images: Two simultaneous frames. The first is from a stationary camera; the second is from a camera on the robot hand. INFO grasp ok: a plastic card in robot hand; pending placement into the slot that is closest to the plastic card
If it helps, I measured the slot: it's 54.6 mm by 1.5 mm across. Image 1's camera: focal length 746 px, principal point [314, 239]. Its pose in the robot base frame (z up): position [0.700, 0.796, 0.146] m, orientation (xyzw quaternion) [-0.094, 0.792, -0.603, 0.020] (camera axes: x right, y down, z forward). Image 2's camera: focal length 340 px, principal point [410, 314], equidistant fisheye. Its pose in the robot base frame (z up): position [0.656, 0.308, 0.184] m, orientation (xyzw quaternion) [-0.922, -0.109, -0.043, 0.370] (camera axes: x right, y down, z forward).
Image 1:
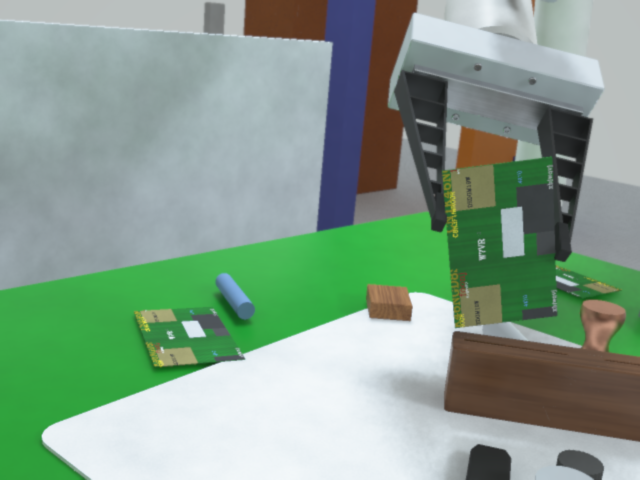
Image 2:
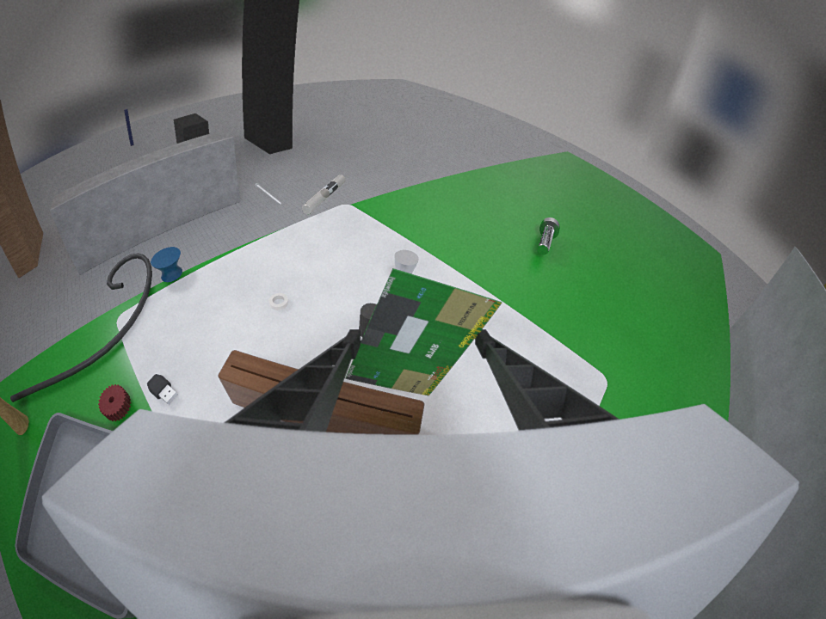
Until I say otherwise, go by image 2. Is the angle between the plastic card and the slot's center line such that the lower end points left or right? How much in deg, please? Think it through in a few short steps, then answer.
Lower end at [388, 387]
50 mm back along its center line: [419, 337]
If it were straight, that would be at [399, 336]
The difference has a component of 20.5 px right
At about 2.0 px/mm, that's 20.5 / 2.0 = 10.2 mm
Its upper end leans asin(10.2 / 50) = 12° that way, so its lower end points left
Answer: 12° left
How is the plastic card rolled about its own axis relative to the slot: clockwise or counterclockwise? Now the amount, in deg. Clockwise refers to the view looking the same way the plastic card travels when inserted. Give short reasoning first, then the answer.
Across its lower end, its midline runs from [347, 378] to [426, 395]
Matched to the slot, that would run from [348, 373] to [426, 401]
So it's rolled about 10° counterclockwise
Answer: 10° counterclockwise
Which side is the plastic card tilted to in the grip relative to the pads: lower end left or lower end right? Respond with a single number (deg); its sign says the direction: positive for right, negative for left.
-21
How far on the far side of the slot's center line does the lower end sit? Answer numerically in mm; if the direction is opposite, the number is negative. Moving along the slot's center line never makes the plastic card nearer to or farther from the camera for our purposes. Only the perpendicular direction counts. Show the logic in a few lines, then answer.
Image 2: lower end at [388, 387], slot at [371, 406]
Image 1: lower end at [505, 322], slot at [515, 346]
Let g be the gap along the axis, d the offset away from image 2's camera, and s the offset to the right in image 2
s ≈ 8.5 mm
In image 2 it looks 13.0 mm out along the axis: 0.46 g + 0.89 d - 0.04 s = 13.0
In image 1 it looks 11.8 mm out along the axis: 0.93 g - 0.36 d - 0.08 s = 11.8
Solving: g = 16.0 mm, d = 6.7 mm
Answer: +6.7
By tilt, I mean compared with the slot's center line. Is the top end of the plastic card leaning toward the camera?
No
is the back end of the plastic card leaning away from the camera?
yes
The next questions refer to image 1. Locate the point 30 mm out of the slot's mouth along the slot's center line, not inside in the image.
[524, 294]
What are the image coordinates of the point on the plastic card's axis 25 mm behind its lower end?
[503, 278]
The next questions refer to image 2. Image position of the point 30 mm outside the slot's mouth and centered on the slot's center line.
[374, 382]
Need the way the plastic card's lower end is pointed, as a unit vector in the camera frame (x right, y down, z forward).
[-0.36, 0.66, 0.65]
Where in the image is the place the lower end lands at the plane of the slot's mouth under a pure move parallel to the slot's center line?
[385, 400]
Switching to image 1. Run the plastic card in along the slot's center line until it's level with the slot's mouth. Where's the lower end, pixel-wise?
[501, 350]
